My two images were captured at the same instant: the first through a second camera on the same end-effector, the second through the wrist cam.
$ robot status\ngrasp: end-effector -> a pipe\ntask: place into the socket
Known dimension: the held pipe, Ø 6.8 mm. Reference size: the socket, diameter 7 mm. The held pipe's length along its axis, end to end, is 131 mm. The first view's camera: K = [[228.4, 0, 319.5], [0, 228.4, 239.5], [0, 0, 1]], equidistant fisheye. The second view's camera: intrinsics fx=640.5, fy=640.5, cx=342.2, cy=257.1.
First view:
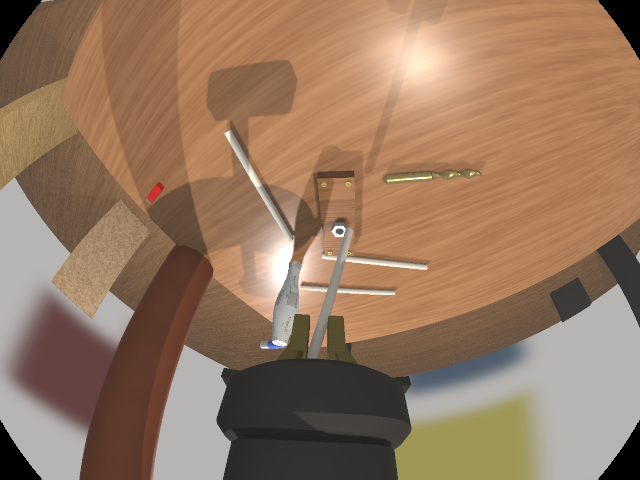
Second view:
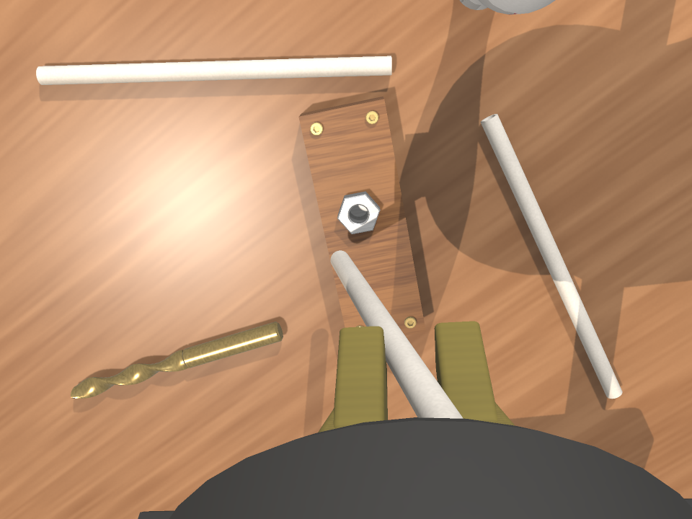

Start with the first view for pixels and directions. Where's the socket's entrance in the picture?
[339, 231]

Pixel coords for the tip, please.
[349, 230]

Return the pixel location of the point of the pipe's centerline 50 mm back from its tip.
[336, 276]

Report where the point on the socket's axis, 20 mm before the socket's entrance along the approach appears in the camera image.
[339, 246]

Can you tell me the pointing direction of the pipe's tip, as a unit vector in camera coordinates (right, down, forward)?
[0.27, -0.68, 0.68]

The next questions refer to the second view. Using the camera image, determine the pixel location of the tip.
[339, 259]

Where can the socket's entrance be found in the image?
[358, 214]

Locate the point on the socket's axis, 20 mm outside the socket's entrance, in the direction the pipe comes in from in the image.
[358, 228]

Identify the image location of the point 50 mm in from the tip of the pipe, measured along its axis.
[366, 302]

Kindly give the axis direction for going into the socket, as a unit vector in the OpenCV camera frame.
[0.02, -0.30, 0.95]

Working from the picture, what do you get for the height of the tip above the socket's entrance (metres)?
0.013 m

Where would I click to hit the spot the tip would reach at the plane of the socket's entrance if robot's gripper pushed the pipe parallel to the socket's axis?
[340, 249]

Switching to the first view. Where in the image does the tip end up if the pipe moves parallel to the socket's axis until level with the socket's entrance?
[349, 221]

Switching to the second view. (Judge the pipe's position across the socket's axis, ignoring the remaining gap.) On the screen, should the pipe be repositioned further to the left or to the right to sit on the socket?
It should be repositioned further to the right.

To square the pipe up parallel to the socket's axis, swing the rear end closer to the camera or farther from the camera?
farther

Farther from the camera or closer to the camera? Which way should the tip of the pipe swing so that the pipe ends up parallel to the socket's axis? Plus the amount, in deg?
closer, 4°

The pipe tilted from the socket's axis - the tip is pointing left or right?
left

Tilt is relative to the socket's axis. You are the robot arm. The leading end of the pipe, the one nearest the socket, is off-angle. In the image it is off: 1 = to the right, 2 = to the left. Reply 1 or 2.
2

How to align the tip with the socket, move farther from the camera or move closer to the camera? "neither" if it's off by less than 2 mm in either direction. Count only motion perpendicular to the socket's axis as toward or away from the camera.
closer
